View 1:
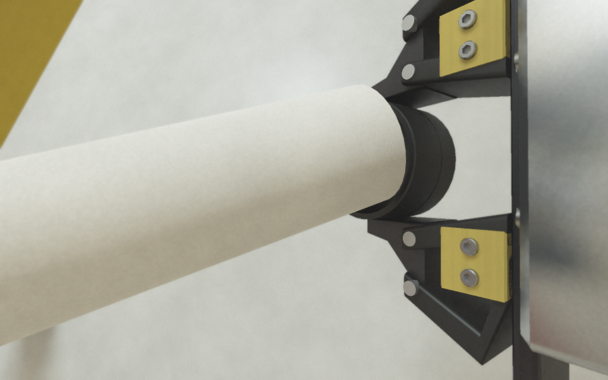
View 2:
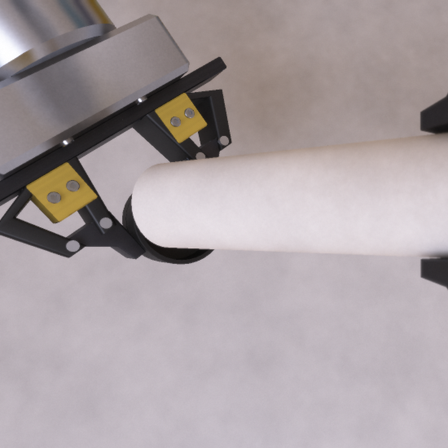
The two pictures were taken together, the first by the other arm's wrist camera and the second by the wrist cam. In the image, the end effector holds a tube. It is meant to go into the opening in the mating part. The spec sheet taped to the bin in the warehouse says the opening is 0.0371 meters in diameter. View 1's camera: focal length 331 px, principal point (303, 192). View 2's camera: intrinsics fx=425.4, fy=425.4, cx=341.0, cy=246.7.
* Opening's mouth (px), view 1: (363, 159)
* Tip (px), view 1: (364, 145)
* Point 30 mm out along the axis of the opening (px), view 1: (292, 153)
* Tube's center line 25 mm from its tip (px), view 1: (290, 167)
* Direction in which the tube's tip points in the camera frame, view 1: [0.89, -0.29, 0.36]
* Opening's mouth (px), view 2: (182, 219)
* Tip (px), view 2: (169, 205)
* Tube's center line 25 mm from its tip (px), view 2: (212, 204)
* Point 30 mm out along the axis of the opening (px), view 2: (206, 216)
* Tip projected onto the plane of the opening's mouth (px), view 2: (163, 206)
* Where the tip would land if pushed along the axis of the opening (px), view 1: (384, 147)

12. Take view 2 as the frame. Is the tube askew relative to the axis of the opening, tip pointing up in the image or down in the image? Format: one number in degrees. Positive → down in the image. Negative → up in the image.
-5

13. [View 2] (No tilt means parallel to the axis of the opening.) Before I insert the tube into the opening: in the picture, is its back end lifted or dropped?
Dropped

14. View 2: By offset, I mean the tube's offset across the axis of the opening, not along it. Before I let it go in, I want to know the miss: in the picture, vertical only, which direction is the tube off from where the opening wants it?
Up

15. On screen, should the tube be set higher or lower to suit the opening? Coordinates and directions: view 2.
lower

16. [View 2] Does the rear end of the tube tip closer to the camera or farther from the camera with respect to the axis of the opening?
Farther

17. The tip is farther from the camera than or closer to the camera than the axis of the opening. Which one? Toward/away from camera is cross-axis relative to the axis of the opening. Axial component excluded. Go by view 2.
Closer

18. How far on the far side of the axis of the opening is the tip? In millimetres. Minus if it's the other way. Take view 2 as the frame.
-7
